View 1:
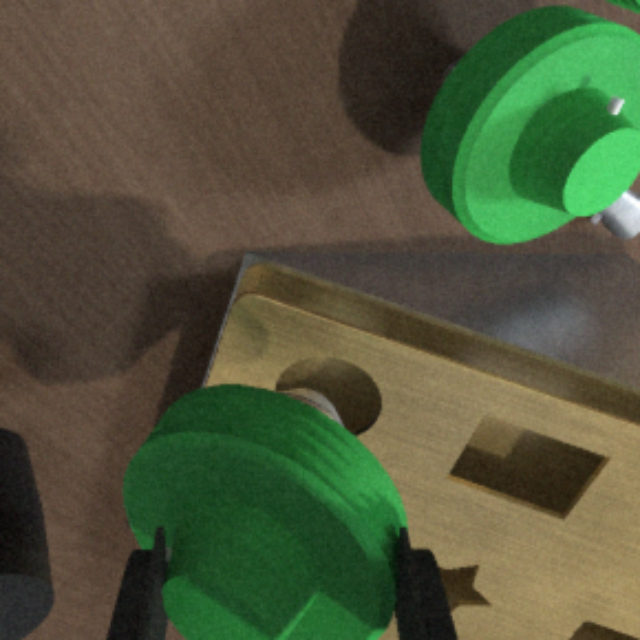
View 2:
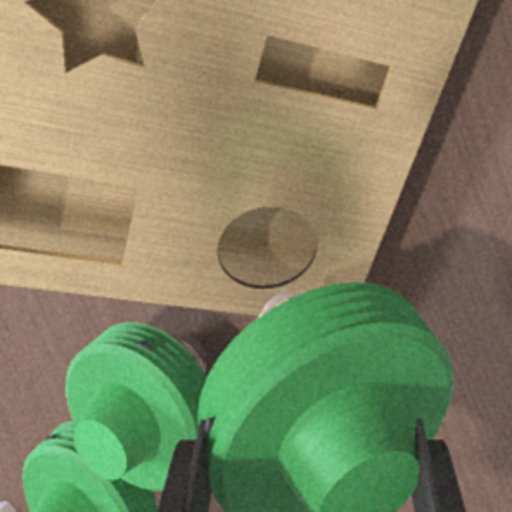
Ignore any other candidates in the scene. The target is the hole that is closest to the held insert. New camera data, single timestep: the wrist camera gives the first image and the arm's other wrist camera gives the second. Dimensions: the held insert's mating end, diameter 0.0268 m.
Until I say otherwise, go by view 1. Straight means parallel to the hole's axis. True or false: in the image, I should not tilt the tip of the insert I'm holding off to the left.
False

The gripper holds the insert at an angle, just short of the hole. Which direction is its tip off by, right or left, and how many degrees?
Right, 12 degrees

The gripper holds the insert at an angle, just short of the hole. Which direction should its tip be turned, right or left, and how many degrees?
Left, 12 degrees

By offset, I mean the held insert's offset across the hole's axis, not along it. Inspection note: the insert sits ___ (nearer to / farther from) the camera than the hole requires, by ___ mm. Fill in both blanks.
Nearer to, 9.7 mm

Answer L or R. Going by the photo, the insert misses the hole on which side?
L

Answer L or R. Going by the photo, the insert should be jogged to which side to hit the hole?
R
